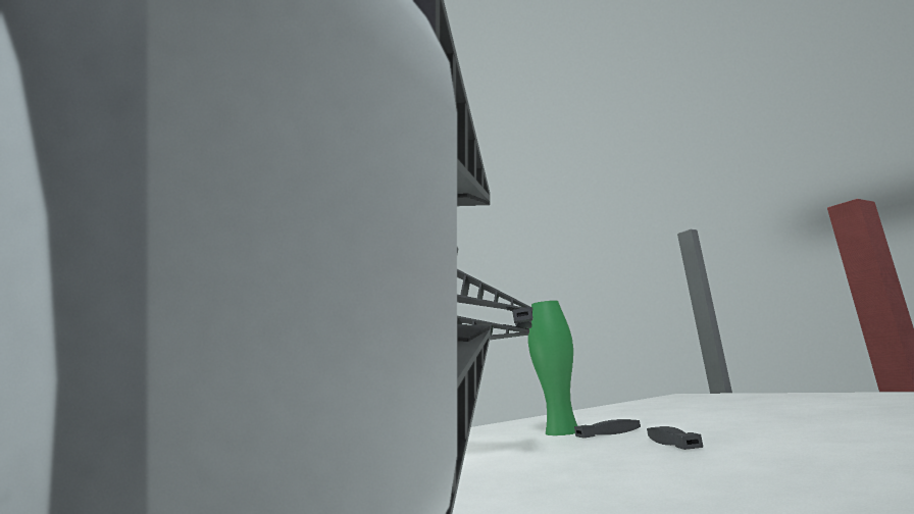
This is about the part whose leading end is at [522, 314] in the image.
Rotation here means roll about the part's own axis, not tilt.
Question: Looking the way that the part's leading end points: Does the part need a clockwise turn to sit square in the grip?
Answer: No
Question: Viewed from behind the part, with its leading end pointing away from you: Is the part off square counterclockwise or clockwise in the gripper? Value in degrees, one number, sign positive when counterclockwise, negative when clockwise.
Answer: -19
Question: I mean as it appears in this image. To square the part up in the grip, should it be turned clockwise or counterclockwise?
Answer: Clockwise
